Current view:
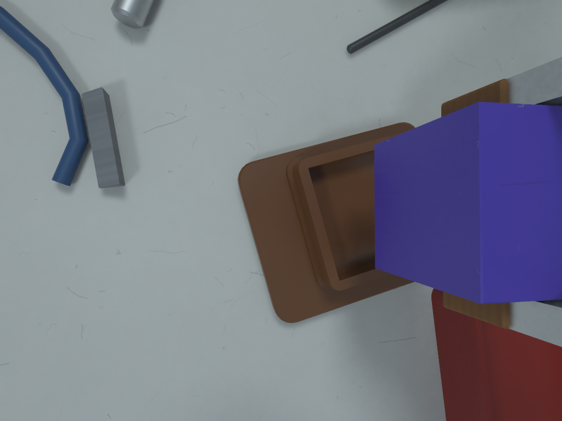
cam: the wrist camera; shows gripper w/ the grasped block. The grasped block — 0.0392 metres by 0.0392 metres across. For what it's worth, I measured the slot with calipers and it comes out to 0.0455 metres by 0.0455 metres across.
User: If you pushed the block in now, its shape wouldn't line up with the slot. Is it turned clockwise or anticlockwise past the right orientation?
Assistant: It's turned clockwise past it.
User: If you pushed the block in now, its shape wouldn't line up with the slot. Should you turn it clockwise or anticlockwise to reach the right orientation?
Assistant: Turn it anticlockwise.
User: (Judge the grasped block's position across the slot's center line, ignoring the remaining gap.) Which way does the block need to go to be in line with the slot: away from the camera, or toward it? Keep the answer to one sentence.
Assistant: It needs to go toward the camera.
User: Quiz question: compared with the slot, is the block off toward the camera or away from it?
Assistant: Away from it
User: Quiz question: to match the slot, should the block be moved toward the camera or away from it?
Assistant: Toward it
